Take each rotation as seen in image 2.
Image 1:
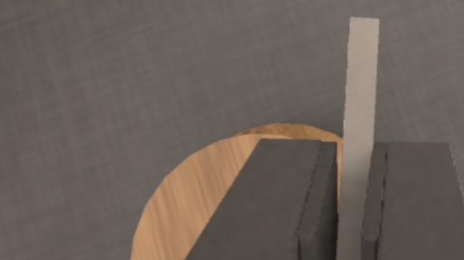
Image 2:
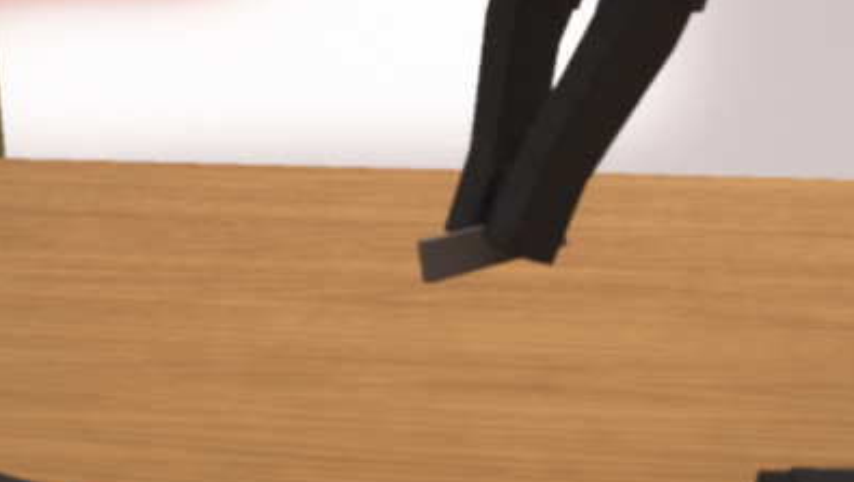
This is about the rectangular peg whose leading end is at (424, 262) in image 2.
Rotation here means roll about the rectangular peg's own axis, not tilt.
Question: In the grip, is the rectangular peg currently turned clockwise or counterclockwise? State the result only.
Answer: Counterclockwise
